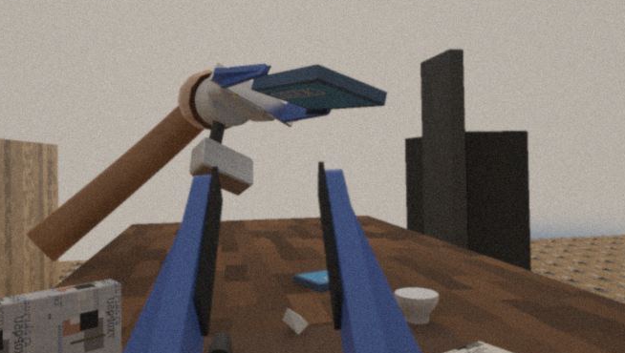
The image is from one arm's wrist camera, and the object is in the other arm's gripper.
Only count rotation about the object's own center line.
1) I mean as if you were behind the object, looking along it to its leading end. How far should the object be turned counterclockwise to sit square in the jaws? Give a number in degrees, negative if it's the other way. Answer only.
+12
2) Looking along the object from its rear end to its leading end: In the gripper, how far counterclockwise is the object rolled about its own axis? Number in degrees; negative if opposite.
-12
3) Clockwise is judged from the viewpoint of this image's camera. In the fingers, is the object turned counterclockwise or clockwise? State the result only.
Counterclockwise
